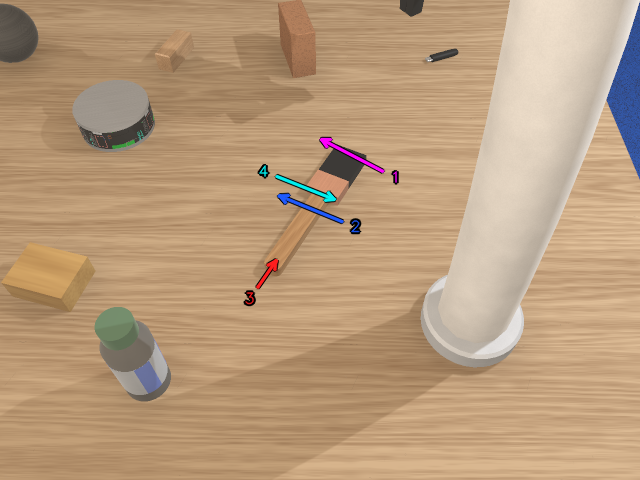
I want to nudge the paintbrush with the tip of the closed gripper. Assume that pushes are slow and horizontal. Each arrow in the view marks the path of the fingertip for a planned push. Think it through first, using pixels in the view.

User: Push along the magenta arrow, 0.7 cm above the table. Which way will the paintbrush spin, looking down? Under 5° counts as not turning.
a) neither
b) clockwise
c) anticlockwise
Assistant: Center of mass: (320, 198)
Path: (382, 171) to (321, 139)
Looking along the push, its line passes 7.2 cm right of the center of mass.
Pushing on the right turns it counterclockwise.
Answer: c
